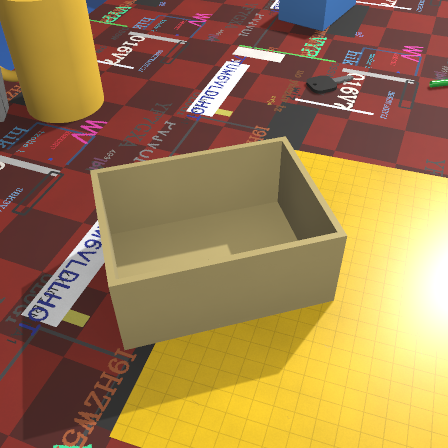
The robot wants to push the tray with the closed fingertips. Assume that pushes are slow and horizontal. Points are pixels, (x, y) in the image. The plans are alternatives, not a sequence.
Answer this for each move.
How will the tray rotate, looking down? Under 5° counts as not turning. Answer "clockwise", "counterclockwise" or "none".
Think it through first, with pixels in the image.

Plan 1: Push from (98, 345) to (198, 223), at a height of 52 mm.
Center of mass: (211, 242)
Looking along the push, its line passes 1 mm right of the center of mass.
The fingertip meets that side 44° from head-on, so it slides along it, and the force ends up left of the center of mass.
That turns it clockwise.
Answer: clockwise

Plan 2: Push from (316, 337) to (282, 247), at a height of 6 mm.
Center of mass: (211, 242)
Looking along the push, its line passes 47 mm right of the center of mass.
Pushing on the right turns it counterclockwise.
Answer: counterclockwise

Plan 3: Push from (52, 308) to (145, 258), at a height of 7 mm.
Center of mass: (211, 242)
Looking along the push, its line passes 26 mm left of the center of mass.
Pushing on the left turns it clockwise.
Answer: clockwise

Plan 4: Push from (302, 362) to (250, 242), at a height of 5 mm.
Center of mass: (211, 242)
Looking along the push, its line passes 29 mm right of the center of mass.
Pushing on the right turns it counterclockwise.
Answer: counterclockwise

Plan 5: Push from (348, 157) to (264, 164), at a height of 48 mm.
Center of mass: (211, 242)
Looking along the push, its line passes 42 mm right of the center of mass.
Pushing on the right turns it counterclockwise.
Answer: counterclockwise

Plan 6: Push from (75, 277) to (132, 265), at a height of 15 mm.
Center of mass: (211, 242)
Looking along the push, its line passes 2 mm left of the center of mass.
That leaves almost no lever to turn it.
Answer: none

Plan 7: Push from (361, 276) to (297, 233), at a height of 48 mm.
Center of mass: (211, 242)
Looking along the push, its line passes 24 mm right of the center of mass.
Pushing on the right turns it counterclockwise.
Answer: counterclockwise

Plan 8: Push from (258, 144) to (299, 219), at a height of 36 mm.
Center of mass: (211, 242)
Looking along the push, its line passes 55 mm left of the center of mass.
Pushing on the left turns it clockwise.
Answer: clockwise
